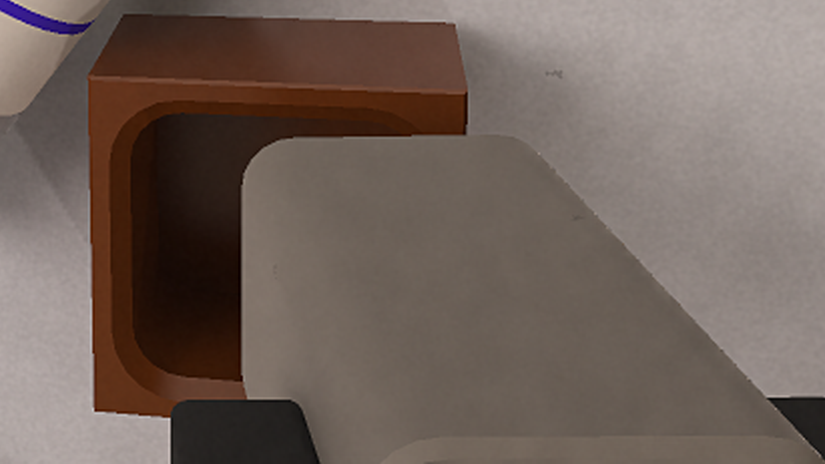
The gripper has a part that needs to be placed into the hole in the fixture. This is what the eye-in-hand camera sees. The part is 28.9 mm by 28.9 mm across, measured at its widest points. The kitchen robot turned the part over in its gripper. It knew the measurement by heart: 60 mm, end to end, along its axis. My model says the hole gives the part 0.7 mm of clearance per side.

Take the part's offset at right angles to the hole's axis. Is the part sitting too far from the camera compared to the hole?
No
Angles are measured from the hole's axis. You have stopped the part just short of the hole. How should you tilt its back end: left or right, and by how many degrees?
Left, 11.2°
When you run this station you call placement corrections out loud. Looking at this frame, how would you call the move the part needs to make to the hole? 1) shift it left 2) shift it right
1
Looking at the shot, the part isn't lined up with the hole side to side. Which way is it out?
Right
